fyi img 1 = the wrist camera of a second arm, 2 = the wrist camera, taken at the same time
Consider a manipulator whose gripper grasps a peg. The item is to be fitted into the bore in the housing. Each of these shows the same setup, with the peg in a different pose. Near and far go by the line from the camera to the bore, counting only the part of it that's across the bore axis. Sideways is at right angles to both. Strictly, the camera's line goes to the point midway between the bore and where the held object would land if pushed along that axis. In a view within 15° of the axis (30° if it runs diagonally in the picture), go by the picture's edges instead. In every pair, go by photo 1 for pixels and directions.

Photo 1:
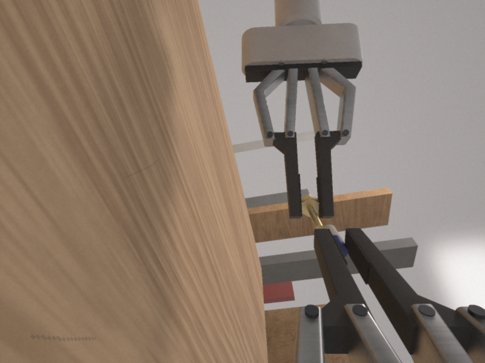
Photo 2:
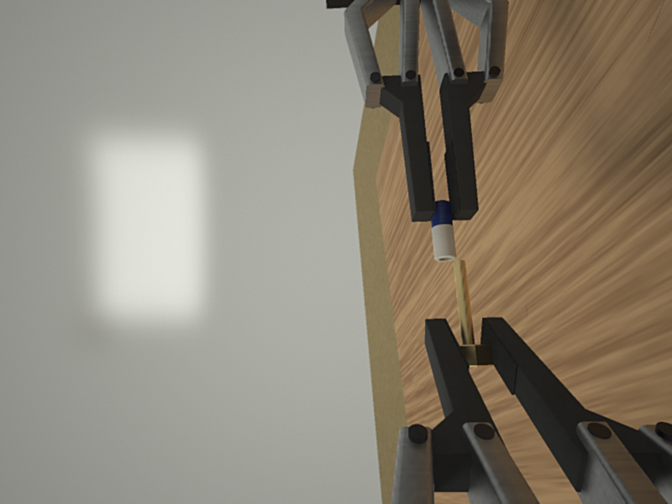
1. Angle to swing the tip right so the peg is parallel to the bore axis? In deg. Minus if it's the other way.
0

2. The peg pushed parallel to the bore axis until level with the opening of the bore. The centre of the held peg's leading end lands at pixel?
(320,229)

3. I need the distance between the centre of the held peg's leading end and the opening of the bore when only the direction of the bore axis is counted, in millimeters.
1 mm

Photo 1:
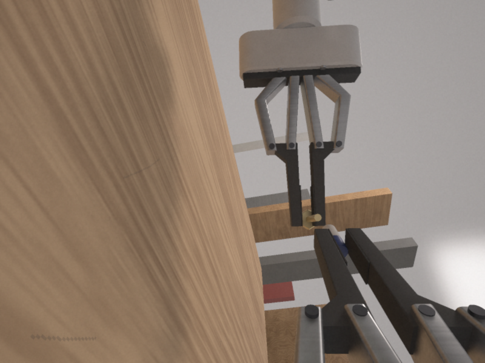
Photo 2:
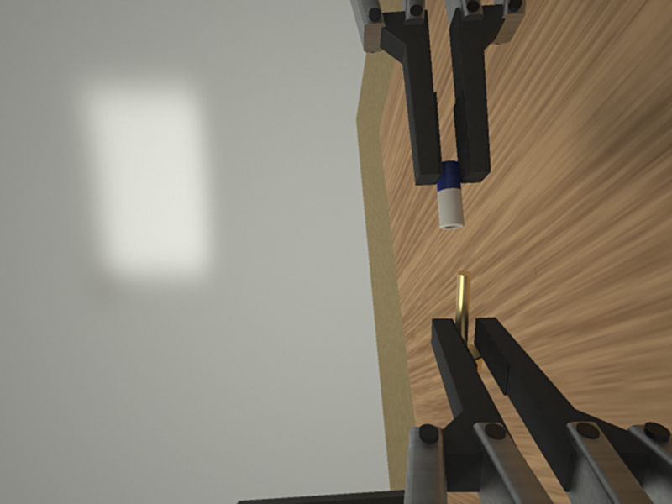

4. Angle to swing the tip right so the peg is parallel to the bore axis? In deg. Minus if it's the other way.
-13

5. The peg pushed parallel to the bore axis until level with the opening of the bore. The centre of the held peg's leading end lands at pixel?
(323,229)

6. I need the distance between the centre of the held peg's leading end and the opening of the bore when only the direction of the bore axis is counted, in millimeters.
17 mm
